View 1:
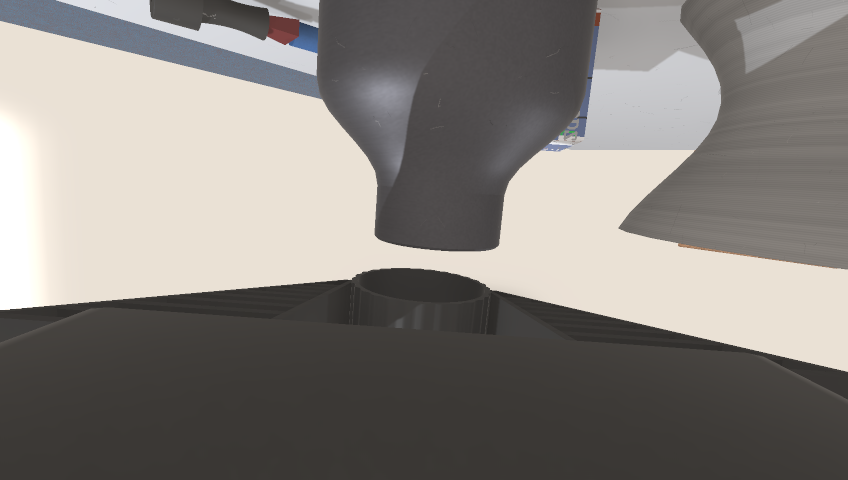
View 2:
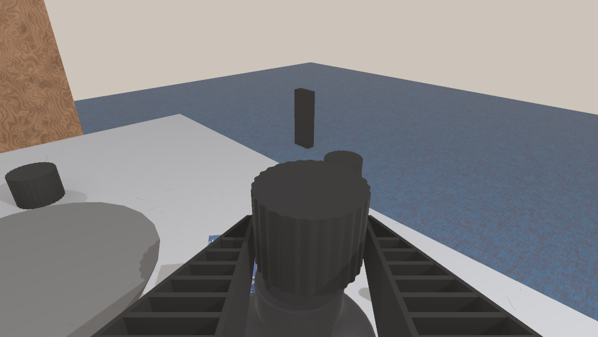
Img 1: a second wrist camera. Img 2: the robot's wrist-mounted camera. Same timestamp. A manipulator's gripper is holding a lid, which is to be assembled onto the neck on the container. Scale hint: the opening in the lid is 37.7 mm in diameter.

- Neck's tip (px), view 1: [436, 240]
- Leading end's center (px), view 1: [421, 283]
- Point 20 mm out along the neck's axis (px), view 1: [430, 304]
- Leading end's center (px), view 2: [308, 255]
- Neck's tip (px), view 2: [299, 275]
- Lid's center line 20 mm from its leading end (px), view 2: [309, 212]
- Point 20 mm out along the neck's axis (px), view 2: [299, 236]
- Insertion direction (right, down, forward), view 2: [0.00, 0.89, 0.45]
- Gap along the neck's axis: 12.8 mm
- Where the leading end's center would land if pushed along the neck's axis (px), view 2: [308, 280]
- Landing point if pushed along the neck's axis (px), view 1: [424, 241]
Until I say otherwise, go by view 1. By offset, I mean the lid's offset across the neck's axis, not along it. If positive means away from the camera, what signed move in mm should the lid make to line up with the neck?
+2.6 mm
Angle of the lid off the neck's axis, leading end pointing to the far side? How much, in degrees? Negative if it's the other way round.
0
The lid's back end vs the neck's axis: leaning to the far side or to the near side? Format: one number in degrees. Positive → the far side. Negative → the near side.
0
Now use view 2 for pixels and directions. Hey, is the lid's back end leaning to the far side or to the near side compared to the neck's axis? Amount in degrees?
0°
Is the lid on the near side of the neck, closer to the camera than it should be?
Yes
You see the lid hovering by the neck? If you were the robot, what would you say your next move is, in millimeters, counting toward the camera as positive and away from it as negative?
-2.4 mm
